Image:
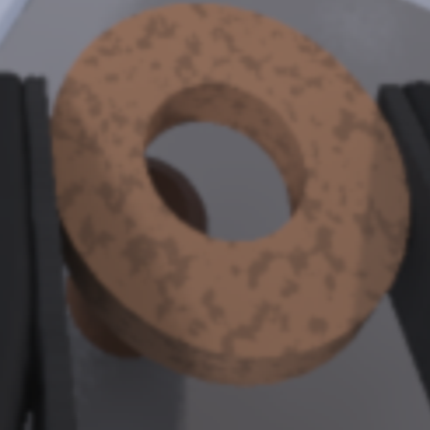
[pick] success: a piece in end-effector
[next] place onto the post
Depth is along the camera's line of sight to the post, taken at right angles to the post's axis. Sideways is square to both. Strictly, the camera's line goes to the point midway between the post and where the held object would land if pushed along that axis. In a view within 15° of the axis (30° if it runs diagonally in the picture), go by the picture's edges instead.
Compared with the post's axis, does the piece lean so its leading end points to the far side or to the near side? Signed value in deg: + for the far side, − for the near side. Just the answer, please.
2
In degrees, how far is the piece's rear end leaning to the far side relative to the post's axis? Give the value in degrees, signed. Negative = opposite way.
-2
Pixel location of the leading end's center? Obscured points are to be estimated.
(211, 195)
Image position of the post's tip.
(147, 206)
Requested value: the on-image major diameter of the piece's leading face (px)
370 px
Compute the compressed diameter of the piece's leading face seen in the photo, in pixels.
311 px
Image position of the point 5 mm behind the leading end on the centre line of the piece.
(220, 167)
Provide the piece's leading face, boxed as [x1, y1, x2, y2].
[45, 43, 385, 385]
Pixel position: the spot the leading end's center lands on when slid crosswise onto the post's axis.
(151, 190)
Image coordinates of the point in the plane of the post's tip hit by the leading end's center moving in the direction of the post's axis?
(206, 210)
